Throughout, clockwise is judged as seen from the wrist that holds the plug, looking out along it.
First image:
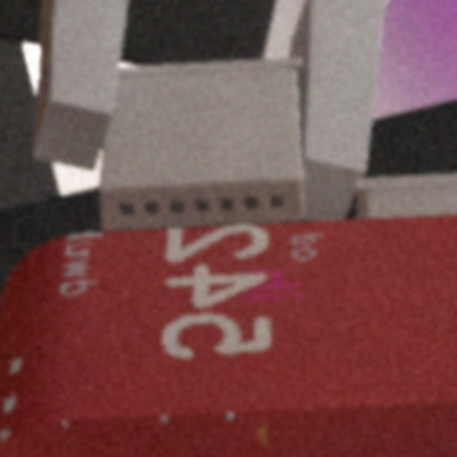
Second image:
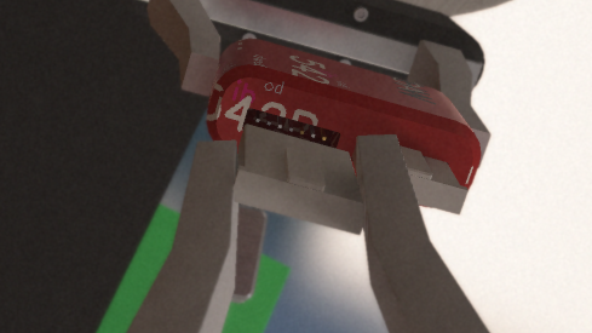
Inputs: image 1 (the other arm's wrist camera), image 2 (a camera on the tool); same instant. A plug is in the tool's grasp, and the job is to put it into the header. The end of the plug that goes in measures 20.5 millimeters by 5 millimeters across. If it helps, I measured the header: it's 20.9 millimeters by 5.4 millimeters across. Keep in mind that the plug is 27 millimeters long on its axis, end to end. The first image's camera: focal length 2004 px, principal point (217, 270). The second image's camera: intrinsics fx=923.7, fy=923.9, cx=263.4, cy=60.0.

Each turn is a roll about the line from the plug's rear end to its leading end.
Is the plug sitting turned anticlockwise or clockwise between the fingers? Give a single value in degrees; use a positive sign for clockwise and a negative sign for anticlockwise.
18.7
